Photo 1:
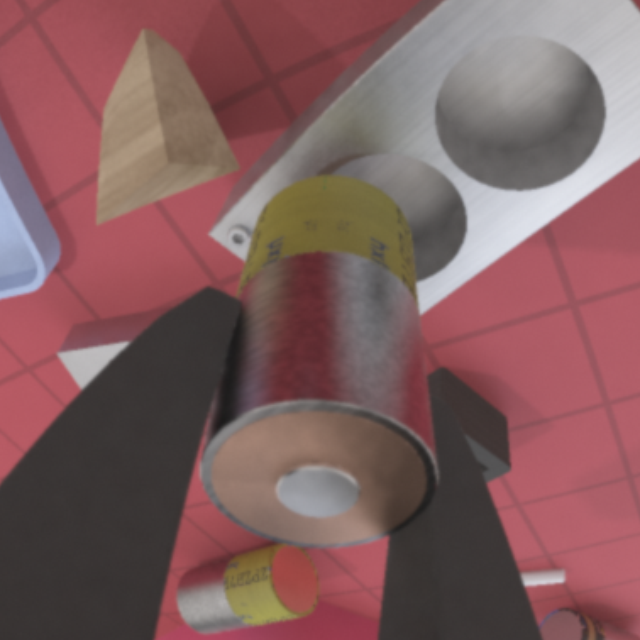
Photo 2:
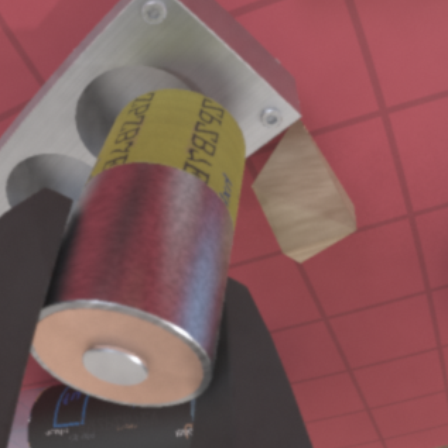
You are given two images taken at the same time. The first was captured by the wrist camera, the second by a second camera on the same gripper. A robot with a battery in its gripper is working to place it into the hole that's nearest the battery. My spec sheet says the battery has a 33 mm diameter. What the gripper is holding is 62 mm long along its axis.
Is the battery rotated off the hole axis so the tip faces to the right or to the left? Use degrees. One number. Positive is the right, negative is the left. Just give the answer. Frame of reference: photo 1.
-5
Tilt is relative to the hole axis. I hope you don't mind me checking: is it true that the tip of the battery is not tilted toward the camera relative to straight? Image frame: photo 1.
Yes
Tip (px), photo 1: (332, 246)
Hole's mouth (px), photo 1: (389, 223)
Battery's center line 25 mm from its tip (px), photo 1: (326, 321)
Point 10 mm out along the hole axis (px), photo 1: (385, 249)
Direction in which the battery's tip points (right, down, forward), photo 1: [-0.10, -0.67, 0.74]
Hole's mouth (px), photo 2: (138, 123)
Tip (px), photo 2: (178, 146)
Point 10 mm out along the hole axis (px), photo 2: (132, 145)
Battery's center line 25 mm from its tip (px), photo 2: (157, 216)
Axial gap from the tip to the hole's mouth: 9.5 mm
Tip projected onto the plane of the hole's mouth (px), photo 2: (181, 125)
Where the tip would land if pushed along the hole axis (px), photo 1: (338, 221)
